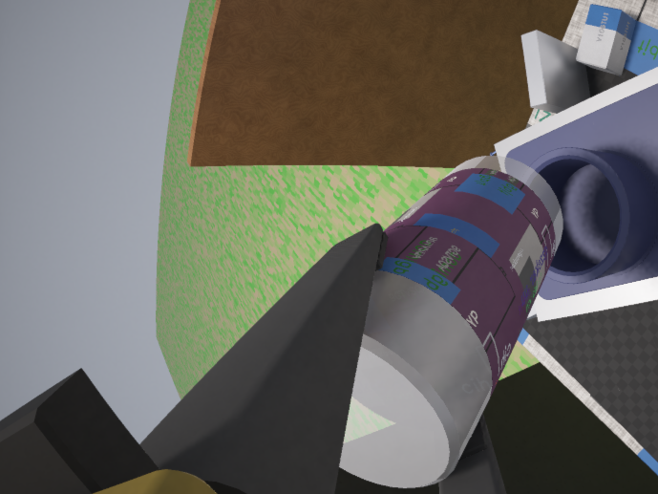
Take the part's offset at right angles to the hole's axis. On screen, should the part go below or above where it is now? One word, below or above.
below
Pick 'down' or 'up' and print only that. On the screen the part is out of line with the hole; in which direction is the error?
up
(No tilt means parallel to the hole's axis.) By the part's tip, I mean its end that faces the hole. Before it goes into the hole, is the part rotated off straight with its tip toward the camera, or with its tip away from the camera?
It's rotated with its tip away from the camera.
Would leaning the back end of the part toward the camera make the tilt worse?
Yes
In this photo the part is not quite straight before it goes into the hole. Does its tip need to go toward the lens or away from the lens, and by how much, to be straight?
Toward the lens, 18°
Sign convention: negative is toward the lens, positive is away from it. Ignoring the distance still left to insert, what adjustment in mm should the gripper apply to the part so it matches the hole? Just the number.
-4
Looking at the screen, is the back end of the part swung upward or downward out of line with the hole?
downward
